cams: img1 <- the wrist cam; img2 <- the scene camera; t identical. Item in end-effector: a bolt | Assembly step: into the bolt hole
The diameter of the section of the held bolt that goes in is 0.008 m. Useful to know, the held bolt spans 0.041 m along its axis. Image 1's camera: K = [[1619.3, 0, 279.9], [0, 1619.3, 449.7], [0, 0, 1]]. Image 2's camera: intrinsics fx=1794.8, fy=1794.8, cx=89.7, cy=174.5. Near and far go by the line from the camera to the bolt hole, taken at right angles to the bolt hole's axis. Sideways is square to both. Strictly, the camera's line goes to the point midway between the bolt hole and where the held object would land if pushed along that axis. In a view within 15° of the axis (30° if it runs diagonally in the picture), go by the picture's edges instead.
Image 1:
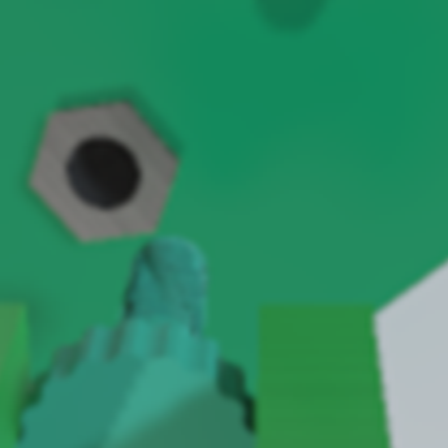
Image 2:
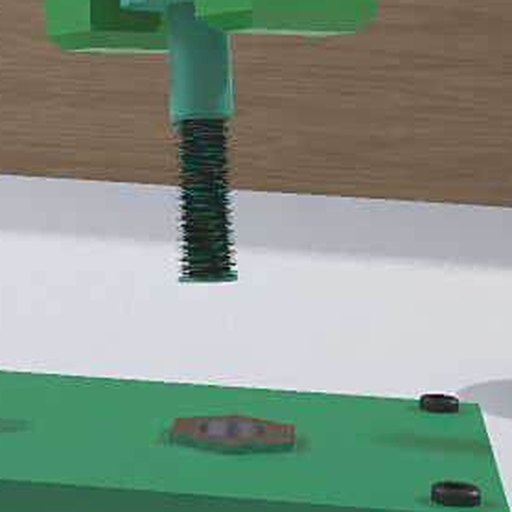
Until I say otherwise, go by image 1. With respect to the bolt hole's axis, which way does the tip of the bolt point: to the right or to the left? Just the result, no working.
Left

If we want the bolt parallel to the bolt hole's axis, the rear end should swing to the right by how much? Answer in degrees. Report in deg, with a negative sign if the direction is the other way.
-6

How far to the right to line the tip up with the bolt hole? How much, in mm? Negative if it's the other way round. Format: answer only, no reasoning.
-11.0

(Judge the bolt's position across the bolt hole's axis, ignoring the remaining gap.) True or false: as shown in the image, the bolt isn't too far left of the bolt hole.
True

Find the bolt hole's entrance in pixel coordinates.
x=103, y=173

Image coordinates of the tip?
x=169, y=272

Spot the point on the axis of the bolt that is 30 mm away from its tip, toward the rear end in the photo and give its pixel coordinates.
x=147, y=402

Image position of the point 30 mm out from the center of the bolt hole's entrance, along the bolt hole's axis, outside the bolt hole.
x=33, y=273

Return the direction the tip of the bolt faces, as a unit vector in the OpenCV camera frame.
[0.00, -0.46, 0.89]

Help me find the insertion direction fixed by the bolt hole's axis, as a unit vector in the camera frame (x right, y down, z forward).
[0.12, -0.46, 0.88]

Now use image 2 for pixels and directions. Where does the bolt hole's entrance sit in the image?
x=233, y=429

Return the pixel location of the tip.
x=208, y=281

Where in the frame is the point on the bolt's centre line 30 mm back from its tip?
x=199, y=40

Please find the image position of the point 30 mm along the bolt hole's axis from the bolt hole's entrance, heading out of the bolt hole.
x=244, y=179

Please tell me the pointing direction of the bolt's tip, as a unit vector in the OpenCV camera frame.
[0.04, 1.00, 0.00]

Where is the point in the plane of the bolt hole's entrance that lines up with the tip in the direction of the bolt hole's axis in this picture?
x=202, y=408

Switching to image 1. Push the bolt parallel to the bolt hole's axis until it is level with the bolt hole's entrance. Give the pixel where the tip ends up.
x=196, y=218
